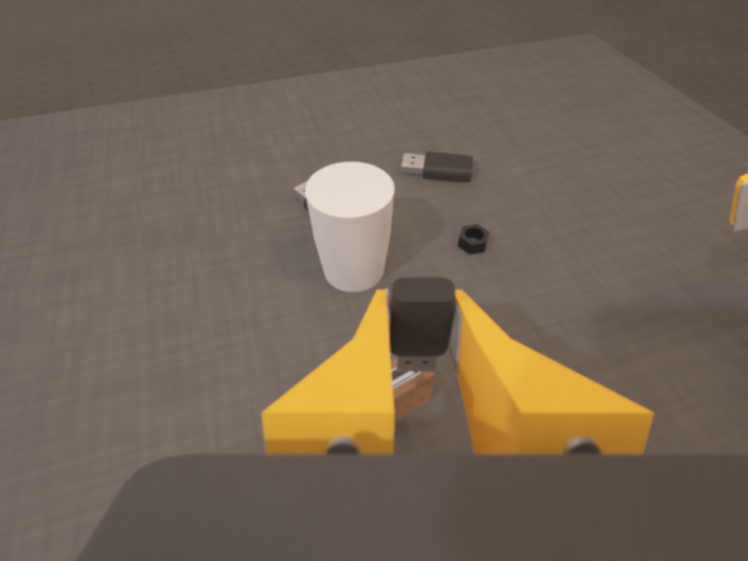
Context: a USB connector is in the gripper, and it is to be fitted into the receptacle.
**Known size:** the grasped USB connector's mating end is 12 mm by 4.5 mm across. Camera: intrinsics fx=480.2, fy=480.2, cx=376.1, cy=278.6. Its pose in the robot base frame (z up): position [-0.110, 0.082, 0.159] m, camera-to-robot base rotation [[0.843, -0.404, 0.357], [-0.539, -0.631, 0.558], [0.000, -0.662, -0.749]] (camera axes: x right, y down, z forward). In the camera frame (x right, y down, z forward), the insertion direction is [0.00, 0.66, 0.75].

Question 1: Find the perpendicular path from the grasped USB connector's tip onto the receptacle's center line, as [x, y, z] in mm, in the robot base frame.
[-2.9, 3.5, 0.0]
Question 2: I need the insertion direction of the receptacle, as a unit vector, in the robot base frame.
[0.00, 0.00, -1.00]
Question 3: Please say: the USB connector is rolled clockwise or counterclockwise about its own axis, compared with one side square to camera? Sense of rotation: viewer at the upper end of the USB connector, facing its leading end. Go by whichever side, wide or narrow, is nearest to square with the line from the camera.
counterclockwise
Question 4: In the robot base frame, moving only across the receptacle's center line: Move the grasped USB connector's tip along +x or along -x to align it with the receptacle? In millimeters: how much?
-x, 2.9 mm
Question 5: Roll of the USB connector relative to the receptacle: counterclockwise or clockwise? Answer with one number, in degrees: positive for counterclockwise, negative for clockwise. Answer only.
-33
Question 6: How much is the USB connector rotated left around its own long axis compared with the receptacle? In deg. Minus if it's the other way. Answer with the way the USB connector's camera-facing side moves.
+33
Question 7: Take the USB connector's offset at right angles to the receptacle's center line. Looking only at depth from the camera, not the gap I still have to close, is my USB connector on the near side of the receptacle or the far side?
It's on the near side.
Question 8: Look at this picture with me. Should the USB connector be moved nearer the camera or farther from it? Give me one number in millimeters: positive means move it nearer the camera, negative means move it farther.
-0.8 mm
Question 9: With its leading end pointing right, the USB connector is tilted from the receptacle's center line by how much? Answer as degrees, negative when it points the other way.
0
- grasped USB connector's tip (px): (415, 365)
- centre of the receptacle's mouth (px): (400, 374)
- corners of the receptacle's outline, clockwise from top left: (379, 378), (411, 360), (420, 371), (388, 390)
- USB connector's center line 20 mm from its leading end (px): (419, 328)
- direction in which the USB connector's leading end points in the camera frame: [0.00, 0.66, 0.75]
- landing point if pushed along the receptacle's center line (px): (413, 378)
